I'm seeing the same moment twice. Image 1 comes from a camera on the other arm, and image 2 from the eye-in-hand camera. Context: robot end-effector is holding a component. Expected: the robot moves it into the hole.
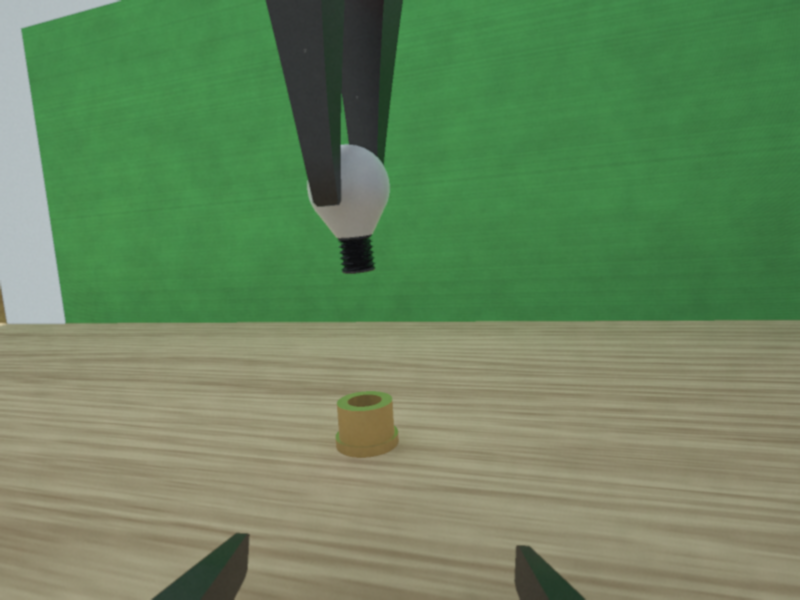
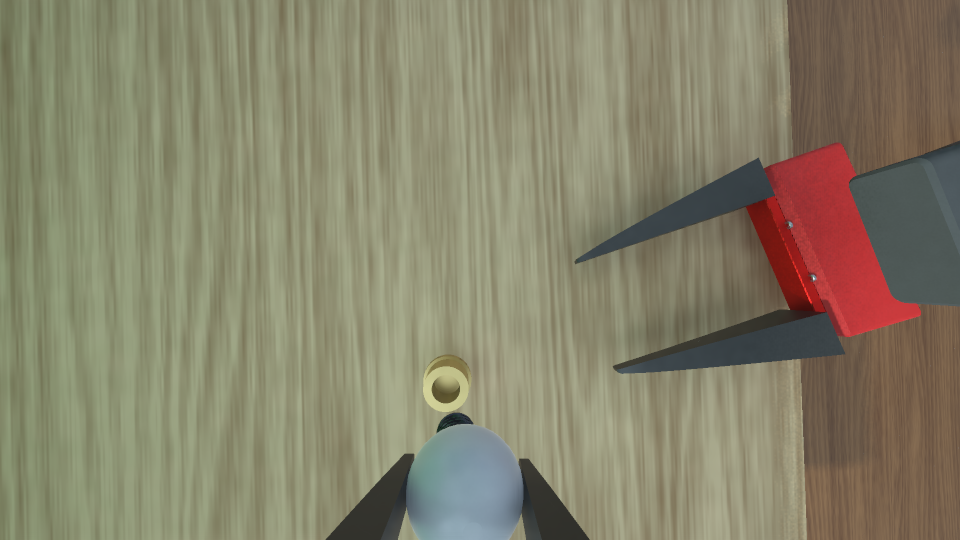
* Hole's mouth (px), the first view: (364, 400)
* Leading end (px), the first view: (358, 270)
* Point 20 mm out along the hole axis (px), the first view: (362, 363)
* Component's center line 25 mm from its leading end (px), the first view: (352, 218)
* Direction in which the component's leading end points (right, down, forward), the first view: [0.10, 0.97, 0.22]
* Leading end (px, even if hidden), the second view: (455, 430)
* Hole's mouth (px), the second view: (445, 389)
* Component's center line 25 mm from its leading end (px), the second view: (461, 463)
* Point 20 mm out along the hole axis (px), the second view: (443, 401)
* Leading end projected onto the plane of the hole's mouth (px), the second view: (458, 380)
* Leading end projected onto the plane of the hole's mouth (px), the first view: (368, 406)

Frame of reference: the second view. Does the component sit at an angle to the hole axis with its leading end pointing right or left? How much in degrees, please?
Left, 6°

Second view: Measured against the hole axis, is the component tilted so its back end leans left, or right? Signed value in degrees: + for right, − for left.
6

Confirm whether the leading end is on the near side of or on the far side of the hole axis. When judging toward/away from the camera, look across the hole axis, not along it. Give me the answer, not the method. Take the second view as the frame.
Near side

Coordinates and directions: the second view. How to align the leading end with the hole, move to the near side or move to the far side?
Far side
